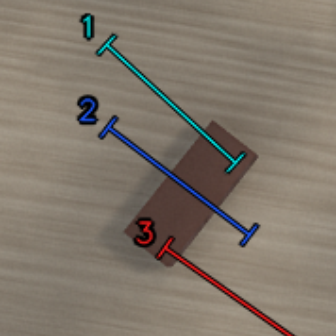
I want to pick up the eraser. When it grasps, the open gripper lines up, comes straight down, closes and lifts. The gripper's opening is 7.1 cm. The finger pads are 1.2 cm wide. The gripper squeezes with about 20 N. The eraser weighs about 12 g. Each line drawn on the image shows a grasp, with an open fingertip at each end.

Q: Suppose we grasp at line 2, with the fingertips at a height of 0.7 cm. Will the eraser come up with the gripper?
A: Yes.
